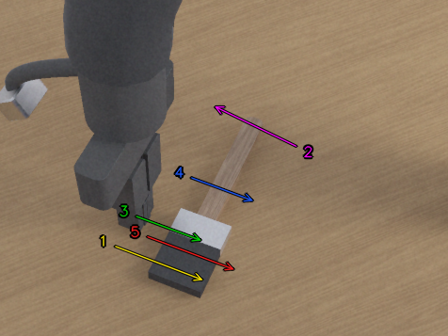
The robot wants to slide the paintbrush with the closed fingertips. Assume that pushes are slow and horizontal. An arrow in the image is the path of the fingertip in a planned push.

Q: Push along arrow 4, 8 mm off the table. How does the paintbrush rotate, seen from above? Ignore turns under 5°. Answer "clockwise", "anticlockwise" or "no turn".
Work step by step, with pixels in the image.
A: The push goes from [191, 177] to [251, 200].
In the image, it goes mostly right.
The center of mass is at [208, 216].
The push's line passes above the center of mass.
Pushing right, above the center of mass, turns it clockwise.
Answer: clockwise
